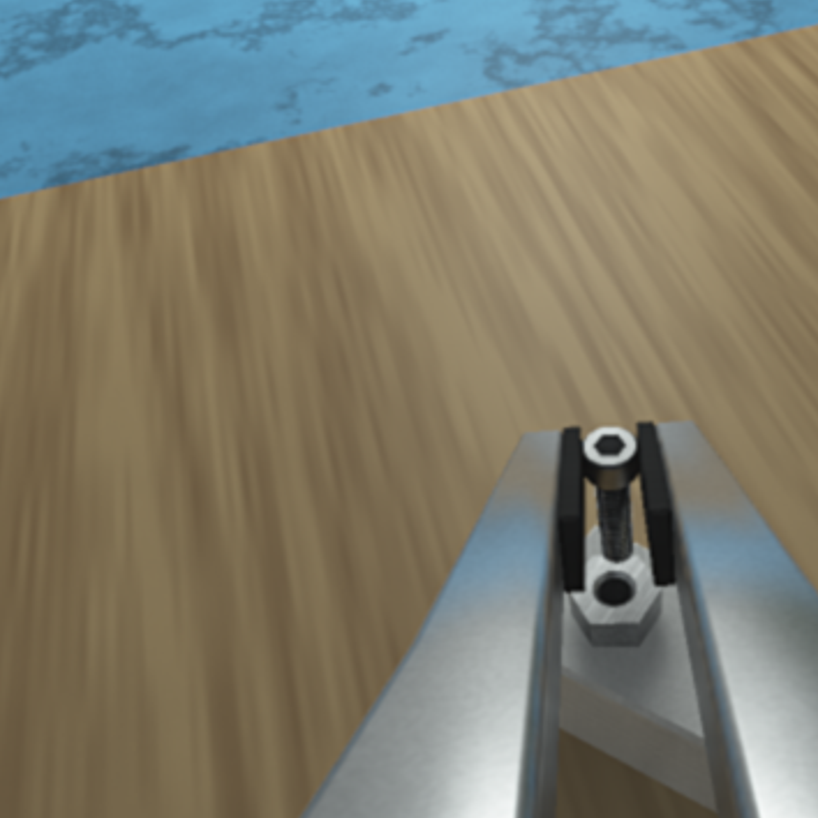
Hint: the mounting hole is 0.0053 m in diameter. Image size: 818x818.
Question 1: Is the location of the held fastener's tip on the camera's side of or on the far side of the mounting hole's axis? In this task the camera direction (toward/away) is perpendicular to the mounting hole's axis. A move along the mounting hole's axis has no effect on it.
far side
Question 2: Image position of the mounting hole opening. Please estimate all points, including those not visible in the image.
(614,588)
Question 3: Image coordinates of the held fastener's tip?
(617,550)
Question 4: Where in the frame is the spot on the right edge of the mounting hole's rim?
(632,587)
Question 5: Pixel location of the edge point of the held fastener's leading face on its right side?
(633,549)
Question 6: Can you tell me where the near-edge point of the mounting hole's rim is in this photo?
(615,603)
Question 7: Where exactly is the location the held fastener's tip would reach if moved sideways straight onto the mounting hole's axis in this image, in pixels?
(612,560)
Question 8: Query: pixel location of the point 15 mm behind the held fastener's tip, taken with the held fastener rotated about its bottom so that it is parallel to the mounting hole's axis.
(612,484)
